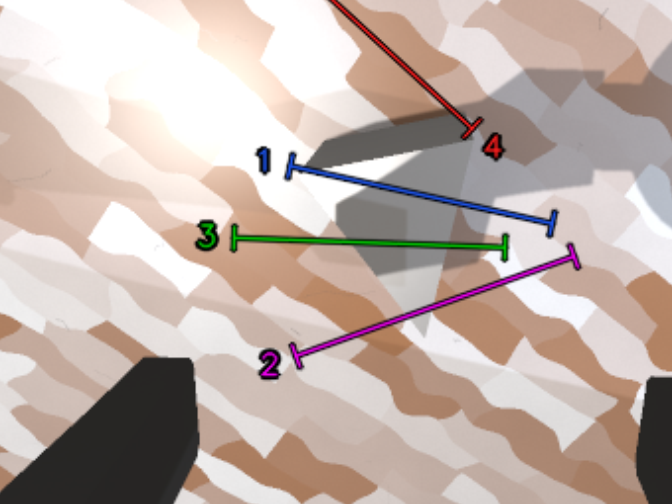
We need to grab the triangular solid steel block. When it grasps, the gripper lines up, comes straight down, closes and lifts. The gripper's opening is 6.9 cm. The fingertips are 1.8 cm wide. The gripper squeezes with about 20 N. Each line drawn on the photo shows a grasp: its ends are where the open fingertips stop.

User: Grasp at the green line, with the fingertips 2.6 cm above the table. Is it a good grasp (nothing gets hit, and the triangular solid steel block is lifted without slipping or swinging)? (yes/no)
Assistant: yes
